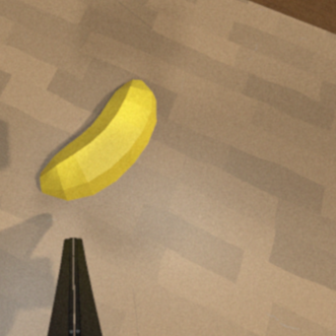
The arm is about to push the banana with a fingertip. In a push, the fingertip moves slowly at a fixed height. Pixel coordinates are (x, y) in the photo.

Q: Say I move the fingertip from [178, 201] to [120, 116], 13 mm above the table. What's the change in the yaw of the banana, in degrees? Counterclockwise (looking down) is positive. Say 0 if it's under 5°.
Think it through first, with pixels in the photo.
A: In the photo, it goes mostly up.
The center of mass is at [108, 140].
The push's line passes right of the center of mass.
Pushing up, right of the center of mass, turns it counterclockwise.
Answer: 34
